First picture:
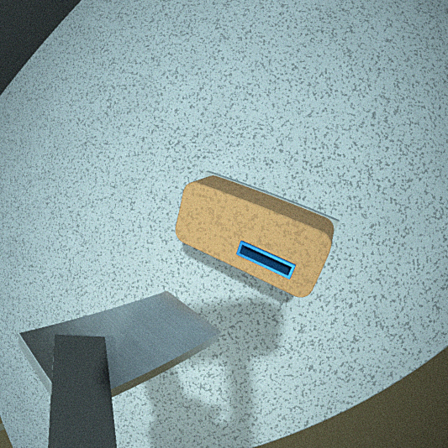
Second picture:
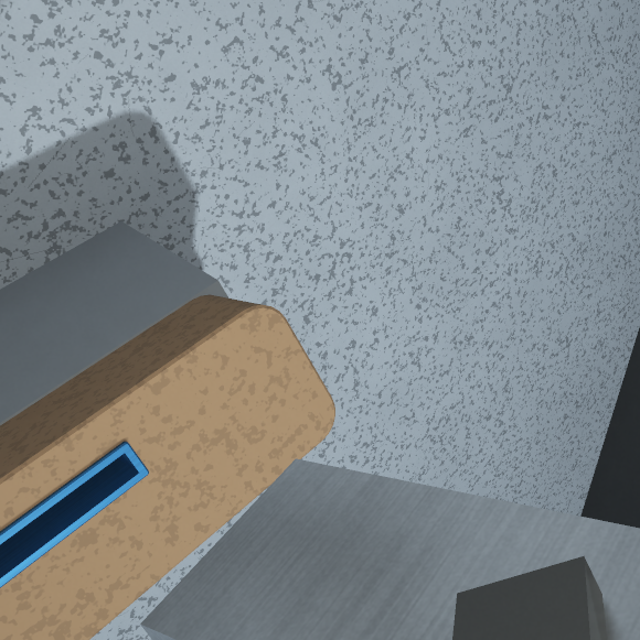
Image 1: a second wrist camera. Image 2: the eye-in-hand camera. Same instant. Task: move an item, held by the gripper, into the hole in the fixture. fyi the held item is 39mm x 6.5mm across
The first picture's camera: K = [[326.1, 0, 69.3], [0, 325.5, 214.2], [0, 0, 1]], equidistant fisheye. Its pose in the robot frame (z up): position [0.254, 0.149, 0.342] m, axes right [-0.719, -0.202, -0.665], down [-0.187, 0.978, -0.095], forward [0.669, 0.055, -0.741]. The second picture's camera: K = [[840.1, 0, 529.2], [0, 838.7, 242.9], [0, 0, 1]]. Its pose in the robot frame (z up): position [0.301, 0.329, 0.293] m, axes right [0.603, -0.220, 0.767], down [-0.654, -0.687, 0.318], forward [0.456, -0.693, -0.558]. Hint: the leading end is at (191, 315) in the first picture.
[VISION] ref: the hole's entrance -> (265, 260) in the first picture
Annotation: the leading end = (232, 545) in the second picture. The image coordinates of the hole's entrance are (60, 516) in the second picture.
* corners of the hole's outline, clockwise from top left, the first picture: (242, 244), (291, 267), (288, 275), (239, 253)
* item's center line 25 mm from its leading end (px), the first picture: (158, 329)
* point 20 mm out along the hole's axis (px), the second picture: (84, 539)
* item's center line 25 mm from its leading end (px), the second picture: (325, 574)
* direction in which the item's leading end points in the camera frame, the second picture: [-0.83, 0.01, 0.56]
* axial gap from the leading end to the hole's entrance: 81.5 mm
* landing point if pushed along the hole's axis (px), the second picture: (96, 451)
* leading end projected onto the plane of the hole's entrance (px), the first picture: (243, 261)
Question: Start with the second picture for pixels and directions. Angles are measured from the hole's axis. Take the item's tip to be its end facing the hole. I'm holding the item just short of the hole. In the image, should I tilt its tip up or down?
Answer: Up
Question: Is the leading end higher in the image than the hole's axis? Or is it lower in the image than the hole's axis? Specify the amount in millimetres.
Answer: 14.6 mm higher
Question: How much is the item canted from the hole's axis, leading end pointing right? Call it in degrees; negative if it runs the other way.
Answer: -12.9
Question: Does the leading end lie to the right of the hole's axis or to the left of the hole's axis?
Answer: right
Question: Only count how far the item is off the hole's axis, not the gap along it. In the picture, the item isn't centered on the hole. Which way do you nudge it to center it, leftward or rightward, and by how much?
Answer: Leftward, 8.7 mm
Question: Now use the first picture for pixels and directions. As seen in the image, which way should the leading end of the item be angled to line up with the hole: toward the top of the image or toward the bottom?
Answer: top
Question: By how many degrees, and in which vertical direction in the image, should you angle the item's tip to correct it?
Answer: 6.1° up
